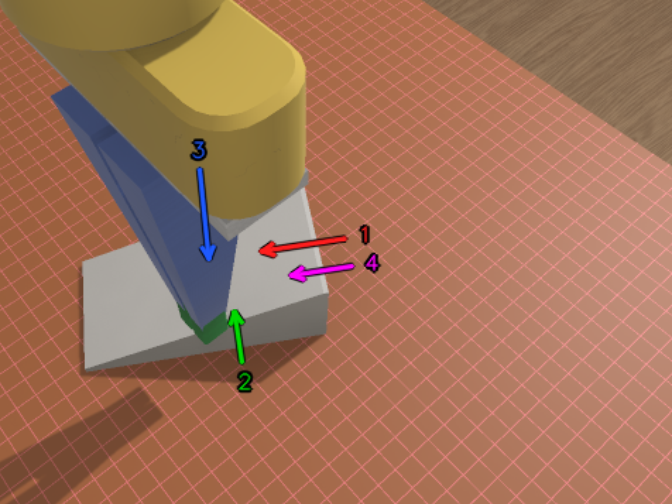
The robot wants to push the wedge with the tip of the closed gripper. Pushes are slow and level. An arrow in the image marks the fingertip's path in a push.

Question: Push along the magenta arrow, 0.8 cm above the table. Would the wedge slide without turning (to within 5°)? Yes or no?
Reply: Yes
